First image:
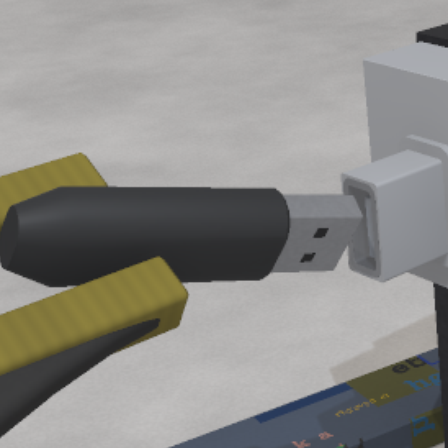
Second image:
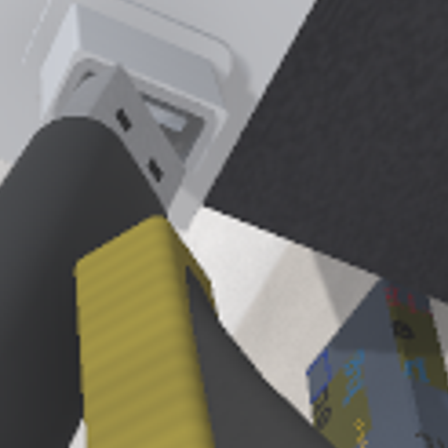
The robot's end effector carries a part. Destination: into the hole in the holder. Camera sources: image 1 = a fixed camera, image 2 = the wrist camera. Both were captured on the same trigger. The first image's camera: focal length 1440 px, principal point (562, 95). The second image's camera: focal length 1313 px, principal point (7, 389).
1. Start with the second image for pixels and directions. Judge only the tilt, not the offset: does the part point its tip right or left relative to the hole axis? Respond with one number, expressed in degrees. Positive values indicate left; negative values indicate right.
-18.5
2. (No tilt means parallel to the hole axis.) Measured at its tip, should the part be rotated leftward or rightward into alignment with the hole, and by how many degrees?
Leftward, 18.5°
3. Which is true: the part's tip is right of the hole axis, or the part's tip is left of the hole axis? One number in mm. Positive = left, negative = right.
0
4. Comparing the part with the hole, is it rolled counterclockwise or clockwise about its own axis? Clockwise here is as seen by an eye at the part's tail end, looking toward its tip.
Clockwise
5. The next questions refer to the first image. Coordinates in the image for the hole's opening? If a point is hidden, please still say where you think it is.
(362, 228)
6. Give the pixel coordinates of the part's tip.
(344, 233)
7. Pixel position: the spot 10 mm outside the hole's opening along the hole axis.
(308, 249)
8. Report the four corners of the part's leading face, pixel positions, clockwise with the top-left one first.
(354, 193), (364, 216), (334, 271), (324, 249)
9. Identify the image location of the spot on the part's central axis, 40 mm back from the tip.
(73, 236)
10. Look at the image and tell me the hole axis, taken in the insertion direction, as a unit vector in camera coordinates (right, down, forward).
[0.68, -0.25, 0.69]
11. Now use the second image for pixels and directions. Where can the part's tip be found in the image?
(134, 126)
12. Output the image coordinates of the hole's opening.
(134, 118)
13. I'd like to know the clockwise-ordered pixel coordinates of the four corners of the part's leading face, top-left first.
(79, 82), (120, 60), (188, 170), (147, 189)
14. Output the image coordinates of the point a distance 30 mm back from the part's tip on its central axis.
(33, 306)
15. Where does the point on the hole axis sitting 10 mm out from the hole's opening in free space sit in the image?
(142, 163)
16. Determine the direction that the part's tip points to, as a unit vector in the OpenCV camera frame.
[0.32, -0.59, 0.74]
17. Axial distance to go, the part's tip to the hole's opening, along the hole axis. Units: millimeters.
4 mm
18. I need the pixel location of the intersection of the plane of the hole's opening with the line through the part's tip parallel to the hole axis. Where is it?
(131, 110)
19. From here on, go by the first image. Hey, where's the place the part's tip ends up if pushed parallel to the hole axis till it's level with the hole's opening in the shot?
(364, 225)
